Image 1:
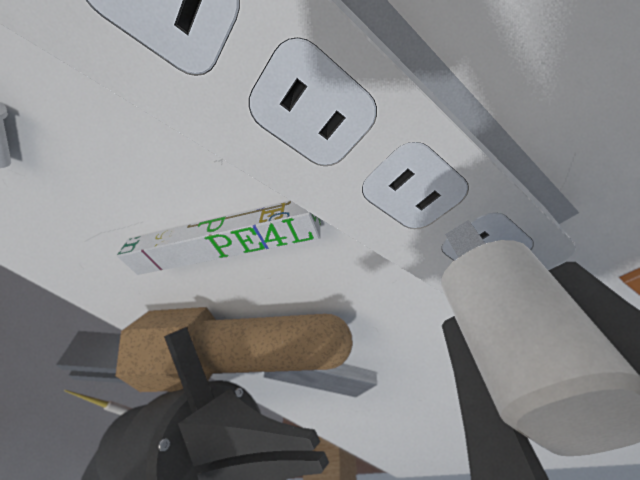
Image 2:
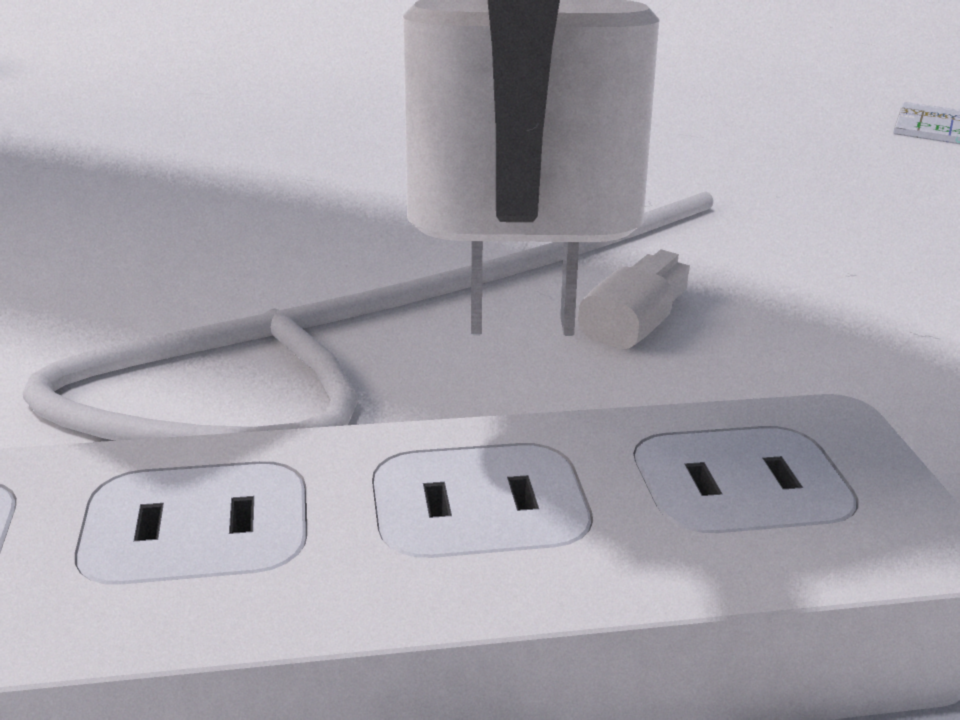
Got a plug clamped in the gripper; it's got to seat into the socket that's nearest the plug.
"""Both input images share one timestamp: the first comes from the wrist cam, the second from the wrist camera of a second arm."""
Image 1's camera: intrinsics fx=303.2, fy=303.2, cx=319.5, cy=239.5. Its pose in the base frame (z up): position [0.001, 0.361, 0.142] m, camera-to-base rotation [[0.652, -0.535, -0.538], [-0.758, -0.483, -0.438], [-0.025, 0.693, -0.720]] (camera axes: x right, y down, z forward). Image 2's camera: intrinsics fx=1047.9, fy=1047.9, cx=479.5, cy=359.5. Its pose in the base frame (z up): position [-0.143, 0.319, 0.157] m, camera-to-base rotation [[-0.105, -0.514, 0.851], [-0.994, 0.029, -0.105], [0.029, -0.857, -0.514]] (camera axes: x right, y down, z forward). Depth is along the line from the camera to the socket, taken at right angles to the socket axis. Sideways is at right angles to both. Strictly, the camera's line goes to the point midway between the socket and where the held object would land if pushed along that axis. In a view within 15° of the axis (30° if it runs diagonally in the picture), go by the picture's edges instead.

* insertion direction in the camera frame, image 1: [0.03, -0.69, 0.72]
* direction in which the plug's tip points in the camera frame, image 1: [-0.03, -0.63, 0.77]

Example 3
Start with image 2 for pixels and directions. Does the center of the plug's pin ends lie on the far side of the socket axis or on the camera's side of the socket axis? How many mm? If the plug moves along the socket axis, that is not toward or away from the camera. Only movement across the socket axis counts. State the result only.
7 mm to the far side

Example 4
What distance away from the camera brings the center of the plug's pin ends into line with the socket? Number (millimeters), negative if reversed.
-7
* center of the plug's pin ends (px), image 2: (521, 327)
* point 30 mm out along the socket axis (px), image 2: (487, 315)
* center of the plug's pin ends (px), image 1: (468, 242)

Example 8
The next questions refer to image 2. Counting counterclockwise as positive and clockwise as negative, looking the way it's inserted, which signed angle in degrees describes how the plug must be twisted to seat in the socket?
9°

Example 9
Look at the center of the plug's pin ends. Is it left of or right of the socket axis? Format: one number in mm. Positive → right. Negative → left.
5
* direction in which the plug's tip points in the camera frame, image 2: [-0.01, 0.90, 0.43]
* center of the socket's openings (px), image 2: (480, 495)
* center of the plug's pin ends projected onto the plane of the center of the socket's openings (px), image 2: (513, 467)
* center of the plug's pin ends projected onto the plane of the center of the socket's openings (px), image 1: (443, 188)
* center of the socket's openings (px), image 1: (415, 190)

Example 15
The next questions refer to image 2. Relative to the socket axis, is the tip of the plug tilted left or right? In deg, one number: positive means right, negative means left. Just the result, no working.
1

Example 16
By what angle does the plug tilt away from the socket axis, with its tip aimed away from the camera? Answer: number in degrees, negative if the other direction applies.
-6

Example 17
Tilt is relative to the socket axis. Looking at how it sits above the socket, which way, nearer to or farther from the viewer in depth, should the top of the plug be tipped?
Toward the viewer
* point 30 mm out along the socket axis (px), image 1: (439, 260)

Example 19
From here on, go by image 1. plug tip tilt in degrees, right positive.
-5

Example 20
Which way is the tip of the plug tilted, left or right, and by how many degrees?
Left, 5 degrees
